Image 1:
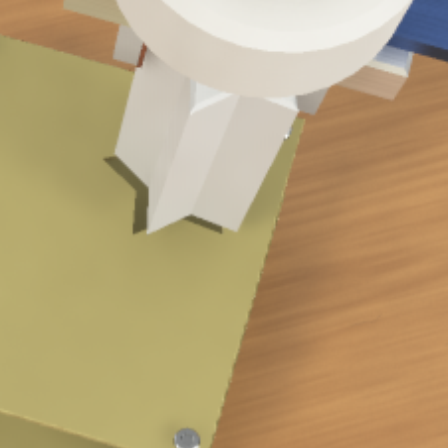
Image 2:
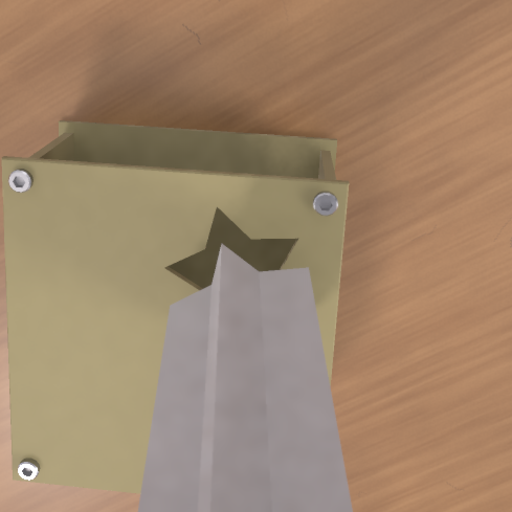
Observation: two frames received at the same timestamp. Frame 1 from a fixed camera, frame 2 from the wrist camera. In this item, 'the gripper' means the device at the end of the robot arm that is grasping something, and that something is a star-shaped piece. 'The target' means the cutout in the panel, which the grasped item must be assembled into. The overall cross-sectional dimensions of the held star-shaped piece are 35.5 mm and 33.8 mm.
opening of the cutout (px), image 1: (175, 179)
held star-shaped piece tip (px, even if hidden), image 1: (187, 175)
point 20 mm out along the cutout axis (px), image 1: (181, 140)
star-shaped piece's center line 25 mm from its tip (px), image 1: (200, 141)
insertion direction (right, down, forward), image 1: [-0.05, 0.43, 0.90]
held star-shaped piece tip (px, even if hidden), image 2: (245, 302)
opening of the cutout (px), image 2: (236, 273)
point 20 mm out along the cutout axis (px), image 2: (229, 313)
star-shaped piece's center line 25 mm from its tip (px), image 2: (247, 377)
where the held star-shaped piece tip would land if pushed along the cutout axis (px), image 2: (248, 285)
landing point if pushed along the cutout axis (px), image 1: (184, 192)

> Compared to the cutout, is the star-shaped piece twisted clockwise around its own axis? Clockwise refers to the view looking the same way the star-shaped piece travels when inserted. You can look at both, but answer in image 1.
no

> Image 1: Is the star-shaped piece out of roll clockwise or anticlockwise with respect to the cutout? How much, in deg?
2 degrees anticlockwise

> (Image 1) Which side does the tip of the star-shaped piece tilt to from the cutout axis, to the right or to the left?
left

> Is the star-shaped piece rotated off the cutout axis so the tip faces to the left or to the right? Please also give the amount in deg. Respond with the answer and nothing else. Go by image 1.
4 degrees left

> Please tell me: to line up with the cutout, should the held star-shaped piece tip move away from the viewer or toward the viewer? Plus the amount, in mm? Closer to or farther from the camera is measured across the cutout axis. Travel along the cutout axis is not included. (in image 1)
3.3 mm away

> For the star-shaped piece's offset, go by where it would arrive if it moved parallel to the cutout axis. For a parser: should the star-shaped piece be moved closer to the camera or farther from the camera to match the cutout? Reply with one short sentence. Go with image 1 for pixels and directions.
It should be moved farther from the camera.

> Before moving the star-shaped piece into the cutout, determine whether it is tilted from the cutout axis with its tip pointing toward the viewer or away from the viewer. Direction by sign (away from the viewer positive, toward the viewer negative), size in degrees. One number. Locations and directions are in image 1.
9

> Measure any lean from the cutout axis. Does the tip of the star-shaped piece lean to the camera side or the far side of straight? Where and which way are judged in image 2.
It leans to the camera side, by 8°.

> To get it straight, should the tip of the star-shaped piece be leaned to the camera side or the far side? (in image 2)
Lean it 8° to the far side.
